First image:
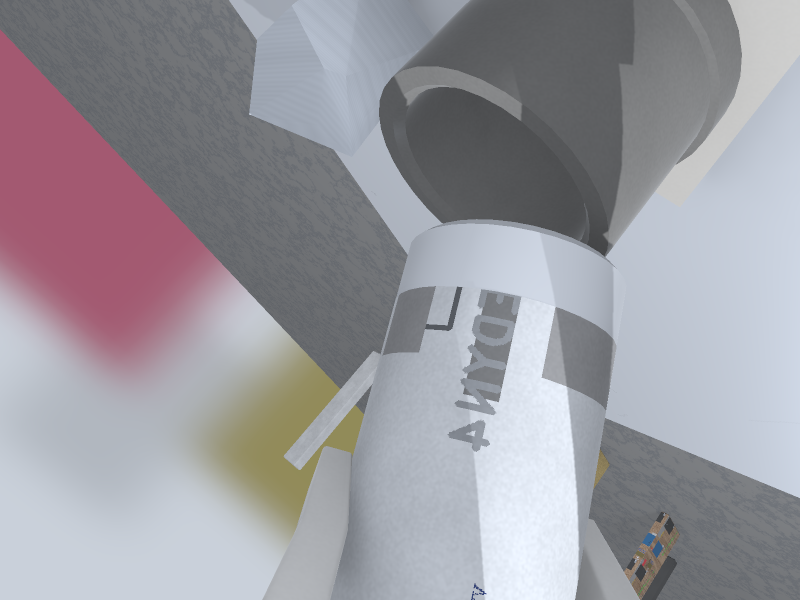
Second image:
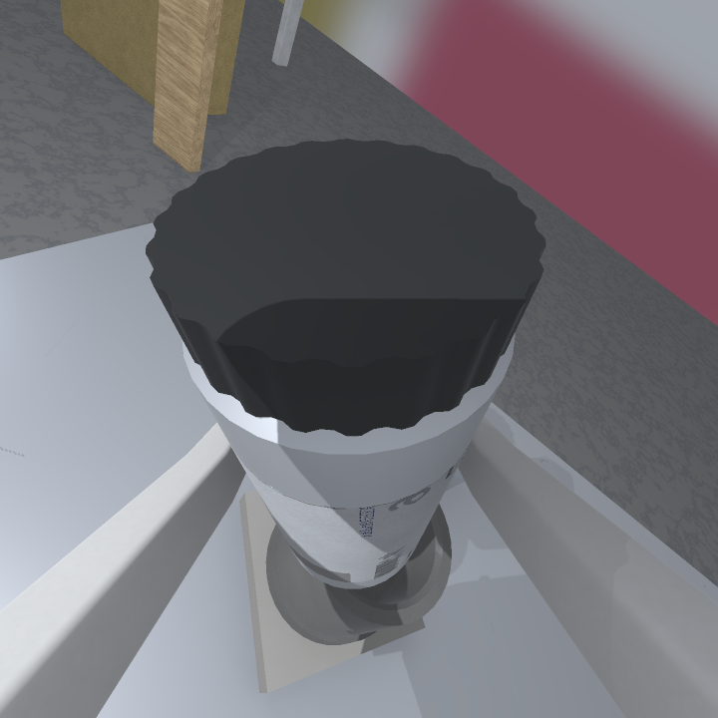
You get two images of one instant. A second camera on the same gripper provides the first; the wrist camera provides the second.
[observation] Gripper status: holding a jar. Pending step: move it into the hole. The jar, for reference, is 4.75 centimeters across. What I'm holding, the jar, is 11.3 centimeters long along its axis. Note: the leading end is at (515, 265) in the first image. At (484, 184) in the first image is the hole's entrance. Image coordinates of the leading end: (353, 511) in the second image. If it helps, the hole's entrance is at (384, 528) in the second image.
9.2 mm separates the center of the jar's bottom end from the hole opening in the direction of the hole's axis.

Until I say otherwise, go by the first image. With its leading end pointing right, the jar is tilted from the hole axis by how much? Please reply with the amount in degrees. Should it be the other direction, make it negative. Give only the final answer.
-25
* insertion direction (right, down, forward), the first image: [0.63, -0.72, 0.29]
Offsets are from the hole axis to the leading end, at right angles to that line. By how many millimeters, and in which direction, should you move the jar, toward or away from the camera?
2.6 mm toward the camera
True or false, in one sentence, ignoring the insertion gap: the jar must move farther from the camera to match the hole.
False, it must not move farther from the camera.
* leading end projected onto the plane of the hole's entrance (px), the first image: (539, 236)
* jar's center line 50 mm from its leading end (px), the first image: (465, 493)
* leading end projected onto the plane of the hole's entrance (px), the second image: (343, 519)
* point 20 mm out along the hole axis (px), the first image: (430, 247)
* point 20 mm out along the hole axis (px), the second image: (411, 511)
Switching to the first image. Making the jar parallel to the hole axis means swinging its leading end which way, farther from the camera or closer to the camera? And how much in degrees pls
0°
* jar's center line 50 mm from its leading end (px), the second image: (352, 449)
